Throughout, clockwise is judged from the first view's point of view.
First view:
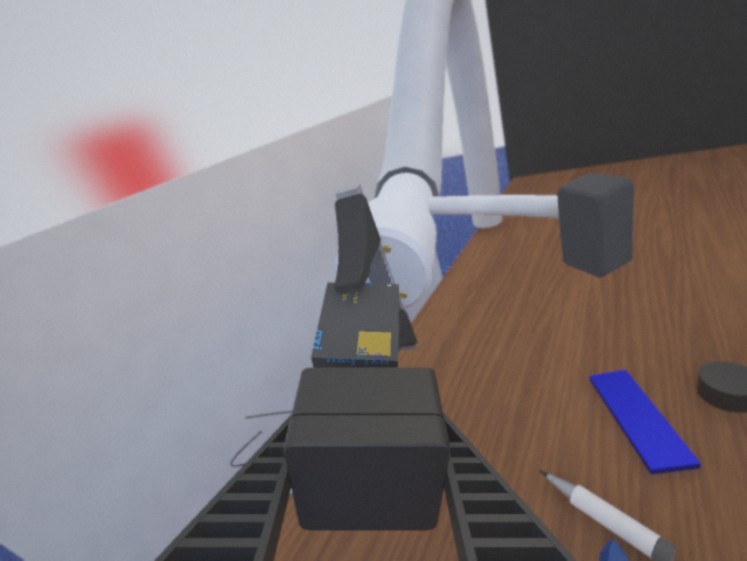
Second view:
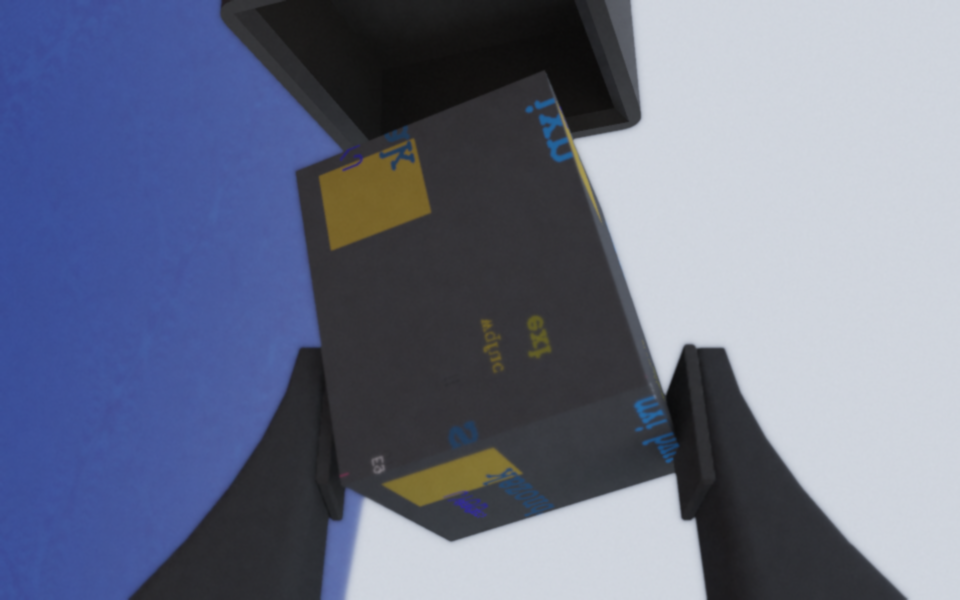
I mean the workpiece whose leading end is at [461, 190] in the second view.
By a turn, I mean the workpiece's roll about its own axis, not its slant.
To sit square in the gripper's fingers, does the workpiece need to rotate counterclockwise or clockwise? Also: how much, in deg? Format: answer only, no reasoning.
19° counterclockwise

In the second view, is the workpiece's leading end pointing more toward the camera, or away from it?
away
